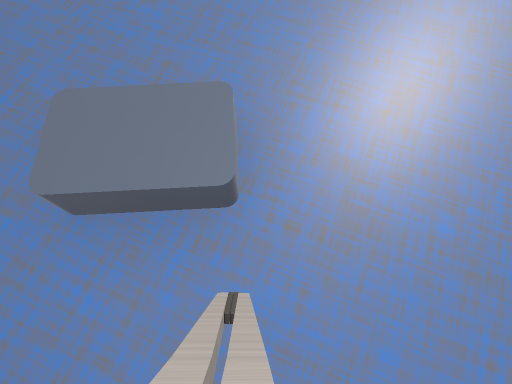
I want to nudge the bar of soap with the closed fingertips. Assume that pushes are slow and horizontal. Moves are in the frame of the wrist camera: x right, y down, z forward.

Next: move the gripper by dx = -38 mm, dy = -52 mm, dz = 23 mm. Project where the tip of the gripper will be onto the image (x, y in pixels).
(152, 162)

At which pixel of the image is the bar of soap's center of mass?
(147, 148)

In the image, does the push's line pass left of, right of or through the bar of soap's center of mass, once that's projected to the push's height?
Through it

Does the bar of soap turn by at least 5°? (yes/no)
no

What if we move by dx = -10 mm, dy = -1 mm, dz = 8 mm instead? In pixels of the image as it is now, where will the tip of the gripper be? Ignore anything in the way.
(209, 287)
